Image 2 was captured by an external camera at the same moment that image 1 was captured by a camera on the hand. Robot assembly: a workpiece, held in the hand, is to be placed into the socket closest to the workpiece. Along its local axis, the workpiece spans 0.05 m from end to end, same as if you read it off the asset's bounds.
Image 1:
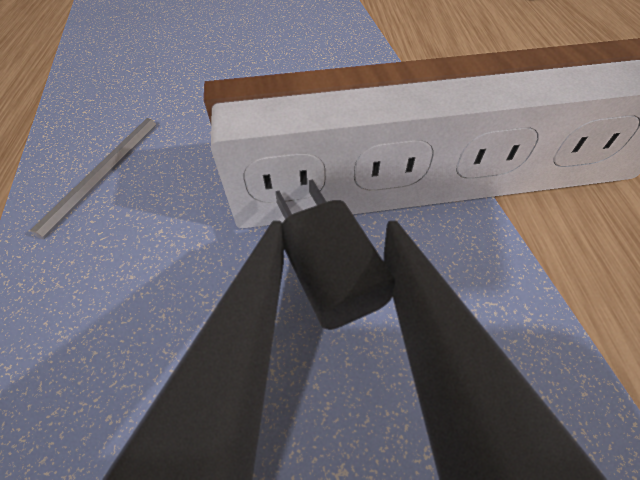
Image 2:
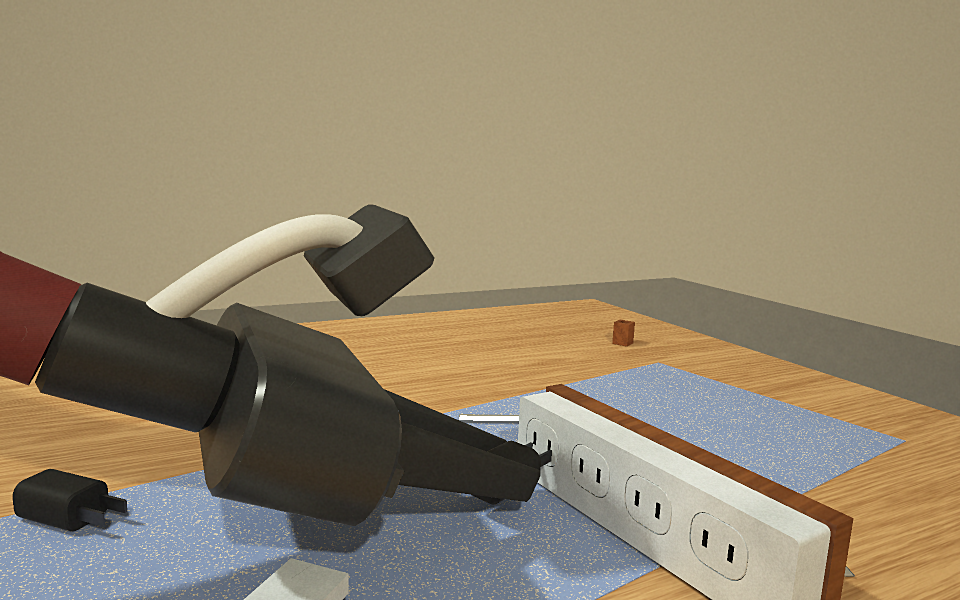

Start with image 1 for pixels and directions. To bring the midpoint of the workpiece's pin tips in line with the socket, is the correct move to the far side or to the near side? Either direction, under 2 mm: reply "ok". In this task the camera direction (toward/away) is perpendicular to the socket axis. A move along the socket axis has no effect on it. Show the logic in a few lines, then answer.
Image 1: leading end at [294, 190], socket at [285, 179]
Image 2: leading end at [541, 451], socket at [541, 442]
Let g be the gap along the axis, d the offset away from image 1's camera, and s the offset to the right in image 1
s ≈ 2.5 mm
In image 1 it looks 4.1 mm out along the axis: 0.71 g + 0.71 d - 0.01 s = 4.1
In image 2 it looks 4.5 mm across the axis (down is positive): 0.88 d + 0.47 s = 4.5
Solving: g = 2.0 mm, d = 3.8 mm
So: near side
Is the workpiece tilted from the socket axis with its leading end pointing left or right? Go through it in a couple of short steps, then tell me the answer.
Leading end at [294, 190]
50 mm back along its center line: [360, 307]
If it were straight, that would be at [313, 320]
The difference has a component of 49.2 px right
At about 3.5 px/mm, that's 49.2 / 3.5 = 14.1 mm
Its rear end leans asin(14.1 / 50) = 16° that way, so its leading end points left
So: left
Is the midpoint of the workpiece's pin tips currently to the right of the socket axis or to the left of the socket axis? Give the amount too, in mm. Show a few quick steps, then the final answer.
Leading end at [294, 190], socket at [285, 179]
Gap along the axis ≈ 2.1 mm
Pushed straight in, it lands at [293, 186]
Its miss has a component of 6.9 px right
Scale that way ≈ 2.8 px/mm
Offset = 6.9 / 2.8 = 2.5 mm
So: 2.5 mm right
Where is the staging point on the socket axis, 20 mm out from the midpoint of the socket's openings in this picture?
[291, 224]
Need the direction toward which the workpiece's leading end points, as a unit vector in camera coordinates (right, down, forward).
[-0.42, -0.74, 0.52]
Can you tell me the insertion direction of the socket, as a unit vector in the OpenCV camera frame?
[-0.15, -0.81, 0.57]
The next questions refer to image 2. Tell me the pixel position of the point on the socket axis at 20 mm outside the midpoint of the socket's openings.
[511, 449]
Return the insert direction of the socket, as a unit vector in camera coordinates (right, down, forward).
[0.84, -0.08, 0.53]
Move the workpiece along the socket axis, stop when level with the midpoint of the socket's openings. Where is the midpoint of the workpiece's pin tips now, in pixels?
[544, 450]
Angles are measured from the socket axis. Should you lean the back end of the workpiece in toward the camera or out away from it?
away
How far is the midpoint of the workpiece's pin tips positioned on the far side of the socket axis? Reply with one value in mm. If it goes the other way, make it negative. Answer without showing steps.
-0.4
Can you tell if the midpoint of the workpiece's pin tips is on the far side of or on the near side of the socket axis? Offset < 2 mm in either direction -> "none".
none
